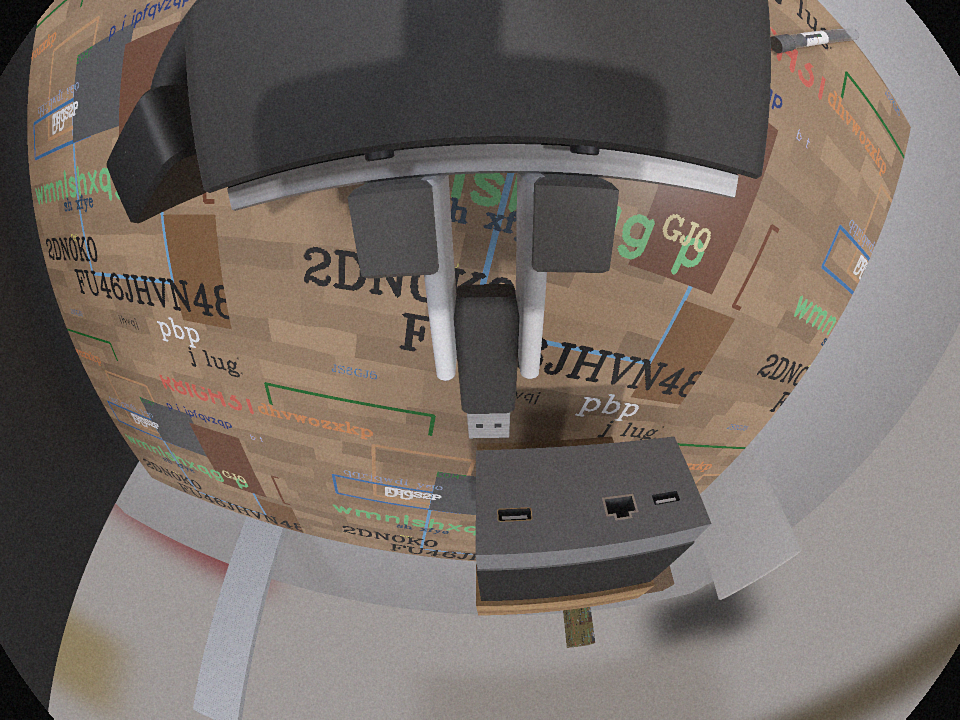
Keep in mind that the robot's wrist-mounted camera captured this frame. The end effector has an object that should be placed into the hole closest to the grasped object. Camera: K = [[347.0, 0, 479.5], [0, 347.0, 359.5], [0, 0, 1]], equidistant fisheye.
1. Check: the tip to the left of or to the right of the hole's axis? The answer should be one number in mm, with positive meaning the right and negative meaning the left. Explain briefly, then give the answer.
Tip at (488, 432), hole at (514, 514)
Gap along the axis ≈ 42.2 mm
Pushed straight in, it lands at (490, 501)
Its miss has a component of 24.5 px to the left
Scale that way ≈ 2.58 px/mm
Offset = 24.5 / 2.58 = 9.5 mm
Answer: -9.5
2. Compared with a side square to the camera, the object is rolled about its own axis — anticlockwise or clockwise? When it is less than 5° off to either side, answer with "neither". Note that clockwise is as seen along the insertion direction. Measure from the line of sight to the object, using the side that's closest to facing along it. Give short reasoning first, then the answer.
Across its tip, its midline runs from (469, 433) to (508, 432)
Square to the camera, that would run from (469, 433) to (508, 432)
So it's rolled about 0°
Answer: neither
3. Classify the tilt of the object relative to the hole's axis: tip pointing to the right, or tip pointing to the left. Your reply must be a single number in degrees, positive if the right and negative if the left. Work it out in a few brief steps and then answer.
Tip at (488, 432)
30 mm back along its center line: (487, 351)
If it were straight, that would be at (486, 351)
The difference has a component of 0.7 px to the right
At about 4.1 px/mm, that's 0.7 / 4.1 = 0.2 mm
Its rear end leans asin(0.2 / 30) = 0° that way
Answer: 0
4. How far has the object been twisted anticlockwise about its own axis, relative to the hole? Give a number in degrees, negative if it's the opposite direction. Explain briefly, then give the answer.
Across its tip, its midline runs from (469, 433) to (508, 432)
Matched to the hole, that would run from (469, 433) to (508, 432)
So it's rolled about 0°
Answer: 0
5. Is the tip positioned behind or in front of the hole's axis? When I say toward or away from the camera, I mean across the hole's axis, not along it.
Behind
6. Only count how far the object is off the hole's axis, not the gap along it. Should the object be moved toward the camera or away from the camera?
toward the camera
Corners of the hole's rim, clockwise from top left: (498, 509), (530, 508), (531, 519), (498, 521)
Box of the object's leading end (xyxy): [468, 426, 509, 438]
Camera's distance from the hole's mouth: 13.7 cm
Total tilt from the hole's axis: 0°
